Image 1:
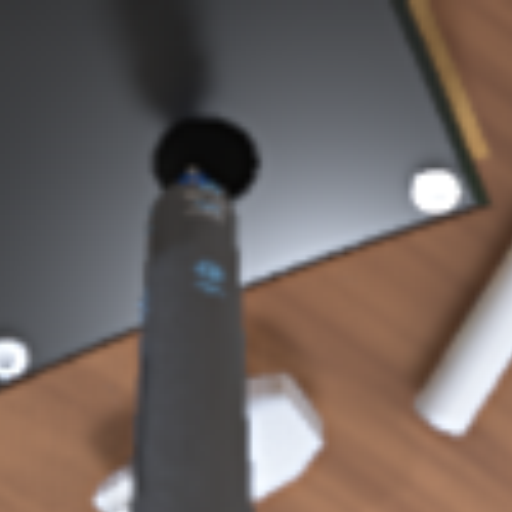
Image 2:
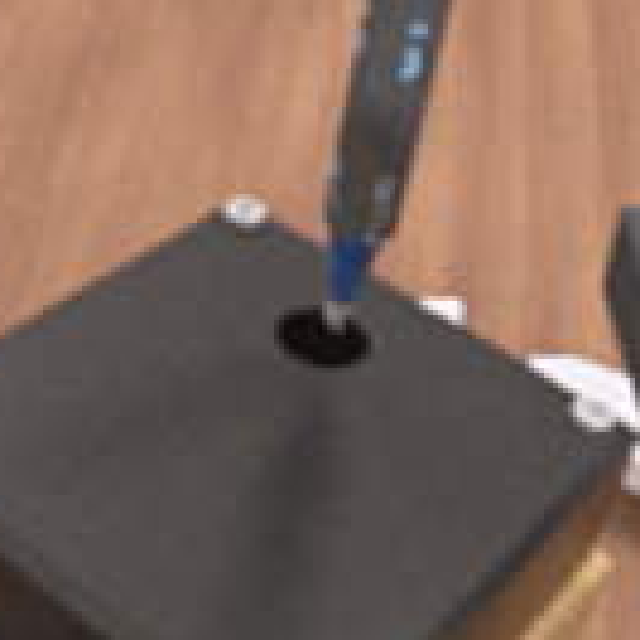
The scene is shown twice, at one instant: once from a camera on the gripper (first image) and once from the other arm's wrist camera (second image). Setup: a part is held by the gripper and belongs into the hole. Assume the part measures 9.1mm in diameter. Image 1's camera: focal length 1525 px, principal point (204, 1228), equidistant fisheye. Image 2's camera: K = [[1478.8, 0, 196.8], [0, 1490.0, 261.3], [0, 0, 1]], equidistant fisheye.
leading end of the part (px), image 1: (192, 174)
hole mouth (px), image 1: (205, 162)
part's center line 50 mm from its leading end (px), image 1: (192, 370)
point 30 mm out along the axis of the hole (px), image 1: (207, 262)
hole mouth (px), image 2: (322, 337)
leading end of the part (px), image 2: (334, 325)
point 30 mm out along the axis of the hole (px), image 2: (370, 125)
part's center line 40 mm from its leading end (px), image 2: (403, 26)
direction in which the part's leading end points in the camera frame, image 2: [-0.13, 0.81, 0.58]
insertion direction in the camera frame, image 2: [-0.13, 0.81, 0.58]
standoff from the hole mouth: 3.0 mm
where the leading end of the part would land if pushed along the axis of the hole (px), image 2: (330, 344)
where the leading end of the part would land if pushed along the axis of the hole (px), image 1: (192, 165)
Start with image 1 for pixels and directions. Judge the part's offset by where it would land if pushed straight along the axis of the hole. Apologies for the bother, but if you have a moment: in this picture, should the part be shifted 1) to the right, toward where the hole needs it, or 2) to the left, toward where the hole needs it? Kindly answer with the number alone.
1
